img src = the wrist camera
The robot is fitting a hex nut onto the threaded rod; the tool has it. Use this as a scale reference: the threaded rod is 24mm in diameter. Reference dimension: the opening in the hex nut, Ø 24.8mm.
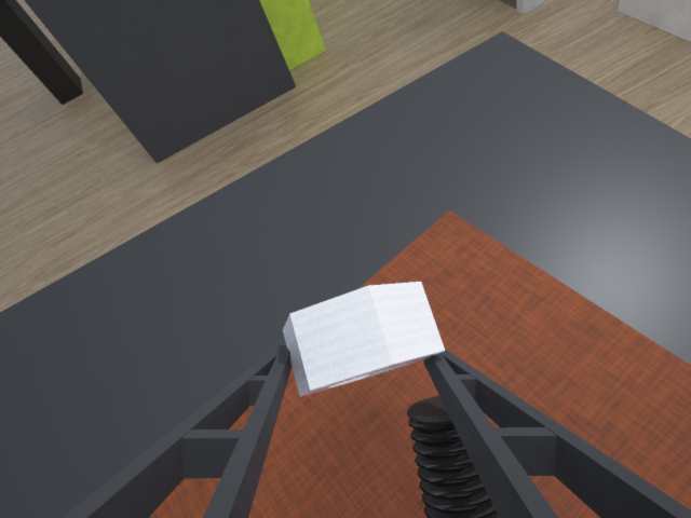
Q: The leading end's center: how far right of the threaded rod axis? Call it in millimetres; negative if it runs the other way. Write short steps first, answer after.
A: Leading end at (370, 375), threaded rod at (443, 404)
Gap along the axis ≈ 15.0 mm
Pushed straight on, it lands at (379, 427)
Its miss has a component of 67.2 px left
Scale that way ≈ 3.43 px/mm
Offset = 67.2 / 3.43 = 19.6 mm
=> -19.6

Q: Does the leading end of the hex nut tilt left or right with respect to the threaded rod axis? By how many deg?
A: right, 7°

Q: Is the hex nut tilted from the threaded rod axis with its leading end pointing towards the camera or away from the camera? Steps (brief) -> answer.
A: If it were straight, the hex nut would be seen about 79° from end-on
It's seen about 92° from end-on
Its tail end leans 92 - 79 = 13° away from the camera, so its leading end points towards the camera
=> towards

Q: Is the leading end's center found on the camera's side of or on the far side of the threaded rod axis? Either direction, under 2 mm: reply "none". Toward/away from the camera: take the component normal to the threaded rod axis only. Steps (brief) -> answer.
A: Leading end at (370, 375), threaded rod at (443, 404)
Gap along the axis ≈ 15.0 mm
Pushed straight on, it lands at (379, 427)
Its miss has a component of 12.9 px towards the camera
Scale that way ≈ 1.02 px/mm
Offset = 12.9 / 1.02 = 12.6 mm
=> camera's side

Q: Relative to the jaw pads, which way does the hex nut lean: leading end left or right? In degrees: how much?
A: right, 16°
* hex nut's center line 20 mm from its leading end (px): (349, 307)
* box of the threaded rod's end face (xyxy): [408, 394, 480, 416]
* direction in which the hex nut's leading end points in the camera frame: [0.28, 0.92, -0.27]
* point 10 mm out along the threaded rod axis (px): (437, 372)
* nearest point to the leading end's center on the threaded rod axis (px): (434, 355)
